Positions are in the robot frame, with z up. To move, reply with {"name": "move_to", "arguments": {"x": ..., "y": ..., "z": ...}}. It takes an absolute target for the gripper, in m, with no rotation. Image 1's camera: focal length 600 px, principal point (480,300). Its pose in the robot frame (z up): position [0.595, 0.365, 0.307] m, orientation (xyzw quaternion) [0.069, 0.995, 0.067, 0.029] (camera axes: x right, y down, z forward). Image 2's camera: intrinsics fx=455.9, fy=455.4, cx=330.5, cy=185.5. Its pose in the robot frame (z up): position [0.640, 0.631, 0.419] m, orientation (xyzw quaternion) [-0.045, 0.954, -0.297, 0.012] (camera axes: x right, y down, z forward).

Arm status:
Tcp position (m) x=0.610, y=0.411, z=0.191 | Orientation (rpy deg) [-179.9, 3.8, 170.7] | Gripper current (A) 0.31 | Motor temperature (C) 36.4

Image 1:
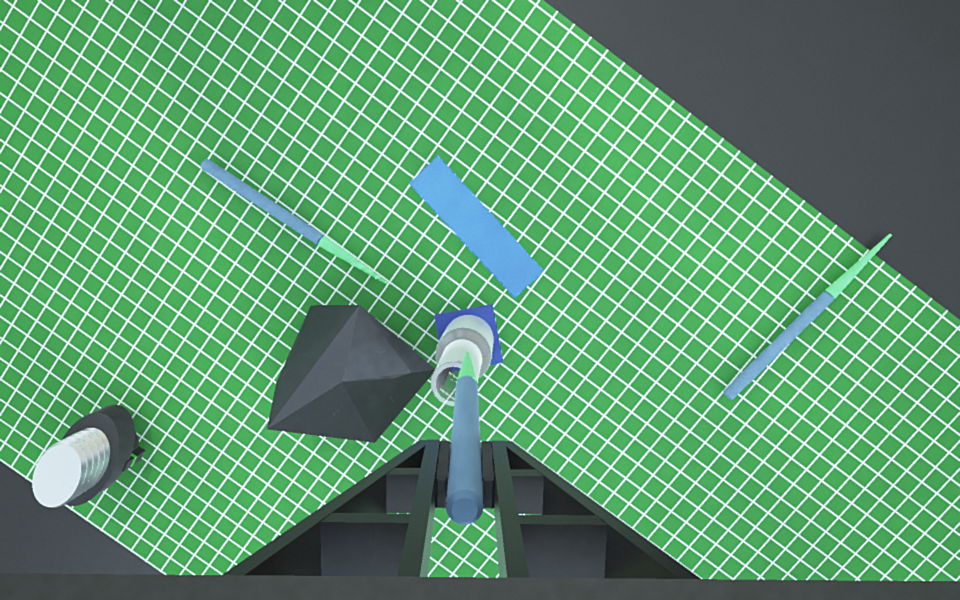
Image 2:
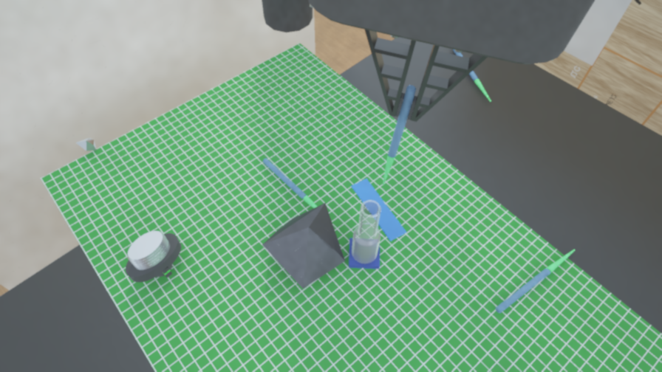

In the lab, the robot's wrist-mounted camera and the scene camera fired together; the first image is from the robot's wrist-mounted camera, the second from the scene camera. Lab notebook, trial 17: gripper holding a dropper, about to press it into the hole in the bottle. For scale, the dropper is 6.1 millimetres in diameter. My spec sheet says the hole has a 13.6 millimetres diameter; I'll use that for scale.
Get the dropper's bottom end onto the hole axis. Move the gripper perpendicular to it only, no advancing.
{"name": "move_to", "arguments": {"x": 0.619, "y": 0.426, "z": 0.191}}
